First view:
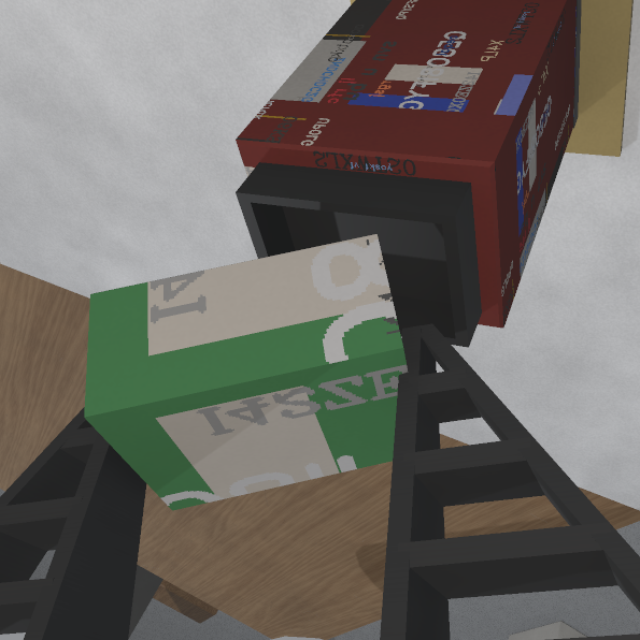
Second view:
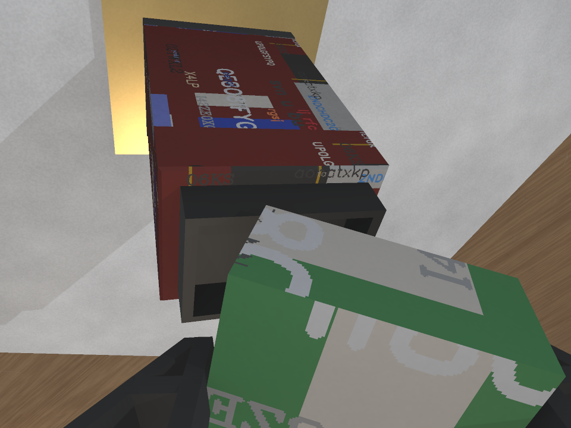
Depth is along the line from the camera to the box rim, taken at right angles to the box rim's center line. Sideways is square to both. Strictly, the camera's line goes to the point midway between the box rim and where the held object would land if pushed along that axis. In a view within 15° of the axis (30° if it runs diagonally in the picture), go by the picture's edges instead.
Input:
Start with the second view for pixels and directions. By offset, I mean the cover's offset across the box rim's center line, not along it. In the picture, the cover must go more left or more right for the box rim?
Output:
More left

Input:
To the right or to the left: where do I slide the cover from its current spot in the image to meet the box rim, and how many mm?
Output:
To the left, 10 mm

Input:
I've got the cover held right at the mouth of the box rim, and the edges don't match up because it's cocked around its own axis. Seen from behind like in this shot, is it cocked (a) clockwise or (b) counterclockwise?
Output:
a

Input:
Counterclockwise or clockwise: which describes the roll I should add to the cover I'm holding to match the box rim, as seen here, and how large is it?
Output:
Counterclockwise, 3°.

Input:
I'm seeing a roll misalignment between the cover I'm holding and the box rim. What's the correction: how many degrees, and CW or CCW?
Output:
3° CCW

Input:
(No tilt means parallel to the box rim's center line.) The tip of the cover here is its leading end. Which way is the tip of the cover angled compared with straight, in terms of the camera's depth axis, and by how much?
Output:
Away from the camera, 24°

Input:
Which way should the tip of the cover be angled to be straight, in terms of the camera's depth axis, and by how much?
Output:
Toward the camera, 24°

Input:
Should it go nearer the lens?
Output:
Yes

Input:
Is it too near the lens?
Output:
No

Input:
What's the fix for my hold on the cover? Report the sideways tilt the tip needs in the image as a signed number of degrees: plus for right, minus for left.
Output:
-20°

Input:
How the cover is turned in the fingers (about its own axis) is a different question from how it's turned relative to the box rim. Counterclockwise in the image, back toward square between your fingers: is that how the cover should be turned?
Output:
Yes
